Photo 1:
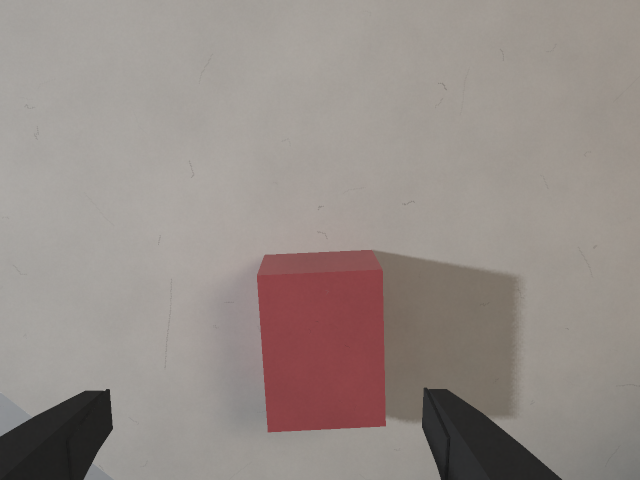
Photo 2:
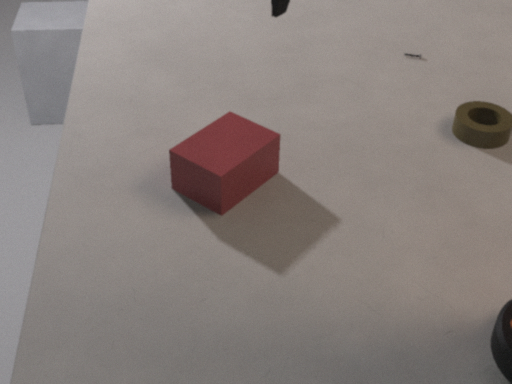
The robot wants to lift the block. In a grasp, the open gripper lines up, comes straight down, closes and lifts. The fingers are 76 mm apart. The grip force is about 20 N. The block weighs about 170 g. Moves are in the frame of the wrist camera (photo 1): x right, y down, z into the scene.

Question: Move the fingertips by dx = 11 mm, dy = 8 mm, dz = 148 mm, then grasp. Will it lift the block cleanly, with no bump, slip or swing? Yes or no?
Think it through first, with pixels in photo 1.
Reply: Open fingertips: (244, 333) and (388, 333)
Their height above the table: 8 mm
Way in: clear.
The fingers overlap it by 33 mm from their tips.
Width at the pads: 56 mm
Once gripped, the pads press on it head-on.
Weight: about 170 g
Center of mass: (322, 336), 4 mm horizontally from the middle of where it's gripped
The pads can hold that.
Answer: Yes

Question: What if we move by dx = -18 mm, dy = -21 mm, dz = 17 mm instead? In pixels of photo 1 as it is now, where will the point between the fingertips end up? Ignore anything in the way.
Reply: (209, 311)

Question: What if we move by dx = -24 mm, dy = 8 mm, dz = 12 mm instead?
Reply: (182, 423)

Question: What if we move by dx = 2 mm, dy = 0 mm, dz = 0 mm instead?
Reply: (274, 408)
